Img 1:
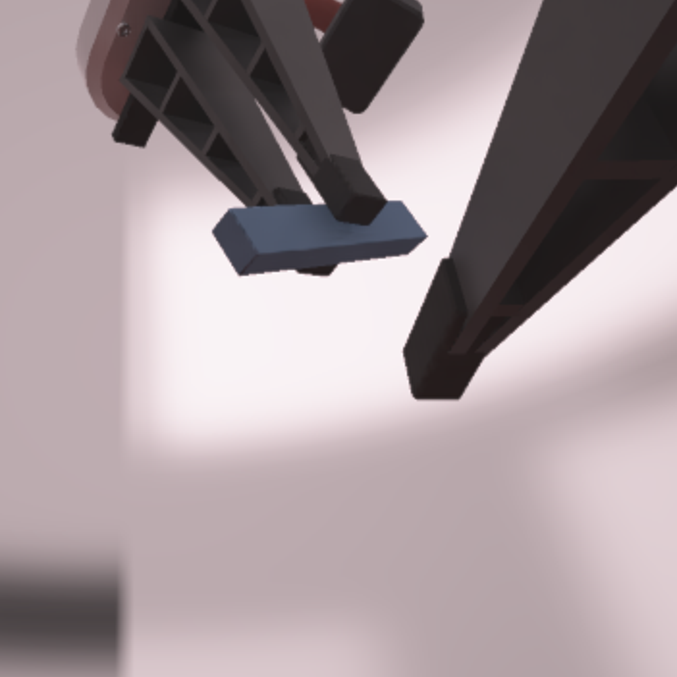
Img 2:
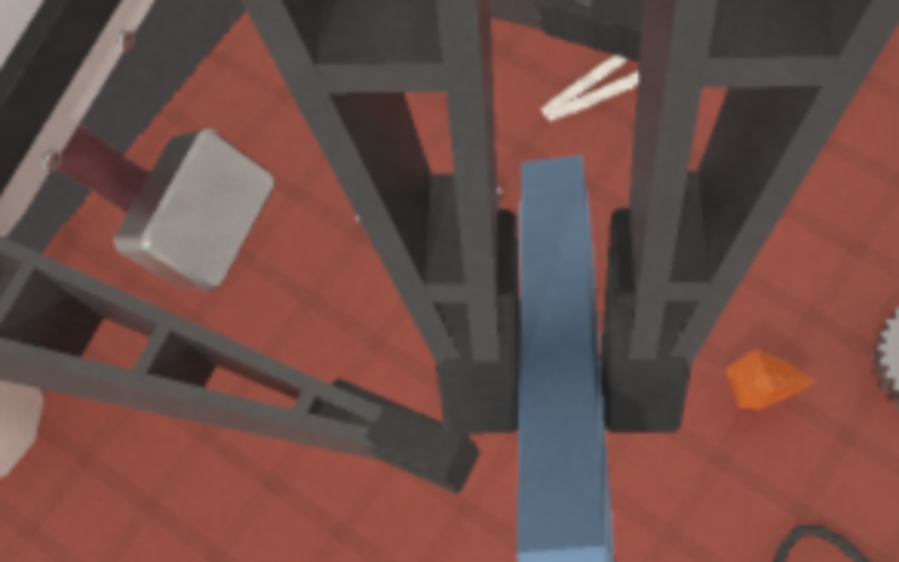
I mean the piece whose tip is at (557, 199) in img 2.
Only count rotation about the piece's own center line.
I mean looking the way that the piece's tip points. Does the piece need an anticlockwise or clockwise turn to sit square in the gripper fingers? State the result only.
Clockwise
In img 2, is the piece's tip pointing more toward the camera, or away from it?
Away
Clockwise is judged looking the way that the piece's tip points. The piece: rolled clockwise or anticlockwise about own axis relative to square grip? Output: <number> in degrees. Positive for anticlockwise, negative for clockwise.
7
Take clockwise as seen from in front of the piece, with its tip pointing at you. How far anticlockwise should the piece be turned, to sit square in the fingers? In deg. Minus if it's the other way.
7
